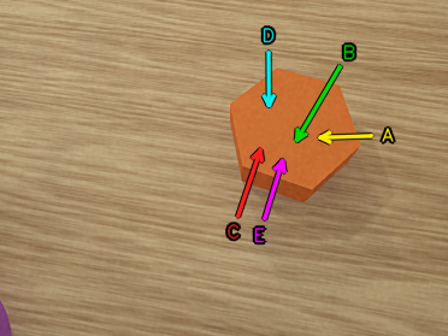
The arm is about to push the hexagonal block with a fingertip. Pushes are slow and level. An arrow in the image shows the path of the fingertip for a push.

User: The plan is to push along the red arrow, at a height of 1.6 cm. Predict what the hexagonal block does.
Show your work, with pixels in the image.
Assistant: The push goes from (238, 216) to (260, 150).
In the image, it goes mostly up.
The center of mass is at (290, 133).
The push's line passes left of the center of mass.
Pushing up, left of the center of mass, turns it clockwise.
Answer: It slides, and turns clockwise by about 5° (seen from above).
